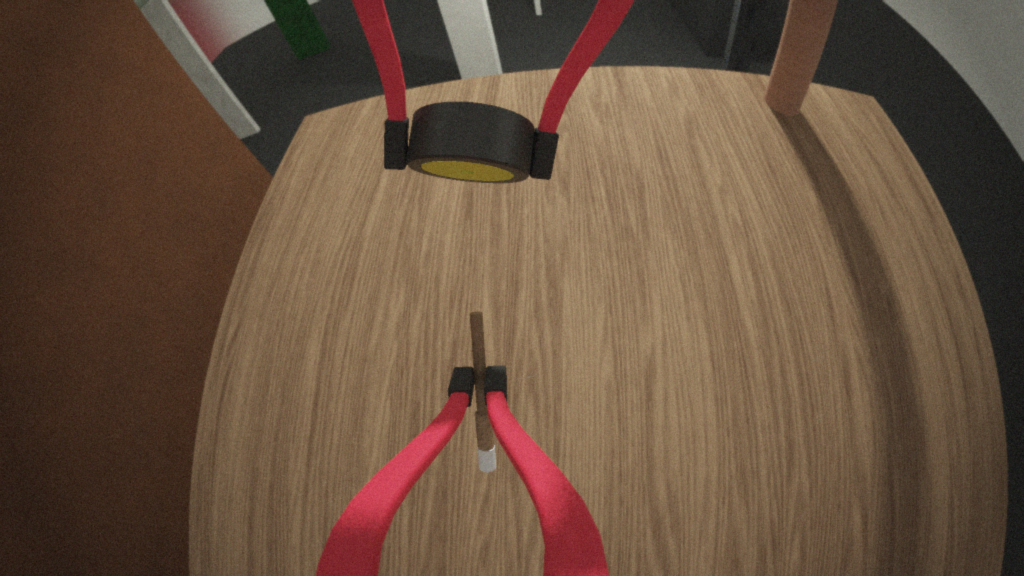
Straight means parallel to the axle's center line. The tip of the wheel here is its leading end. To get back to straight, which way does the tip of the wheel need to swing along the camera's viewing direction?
Away from the camera
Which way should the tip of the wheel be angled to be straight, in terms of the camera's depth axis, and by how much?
Away from the camera, 2°
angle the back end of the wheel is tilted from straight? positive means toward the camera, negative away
-2°
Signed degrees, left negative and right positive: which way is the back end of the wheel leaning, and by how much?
+9°
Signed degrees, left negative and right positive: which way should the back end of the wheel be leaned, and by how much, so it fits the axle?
-9°
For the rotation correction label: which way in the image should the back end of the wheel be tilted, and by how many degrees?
Left, 9°
